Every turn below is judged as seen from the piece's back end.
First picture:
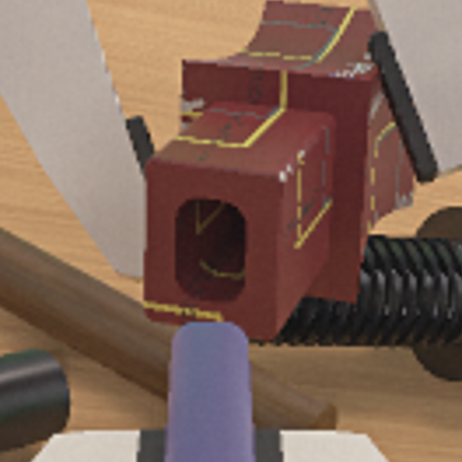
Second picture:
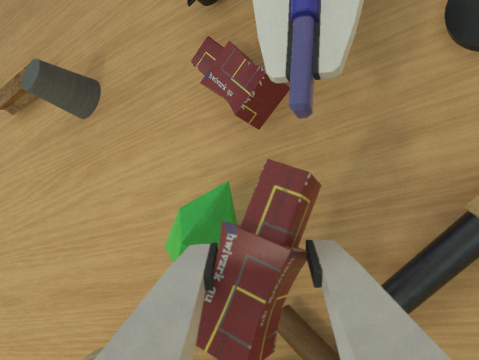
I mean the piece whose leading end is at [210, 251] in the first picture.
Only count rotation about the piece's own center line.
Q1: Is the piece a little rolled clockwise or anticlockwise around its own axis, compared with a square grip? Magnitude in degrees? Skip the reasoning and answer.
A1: 21° anticlockwise

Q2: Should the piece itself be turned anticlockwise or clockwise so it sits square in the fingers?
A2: Clockwise

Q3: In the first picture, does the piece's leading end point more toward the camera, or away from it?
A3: Toward
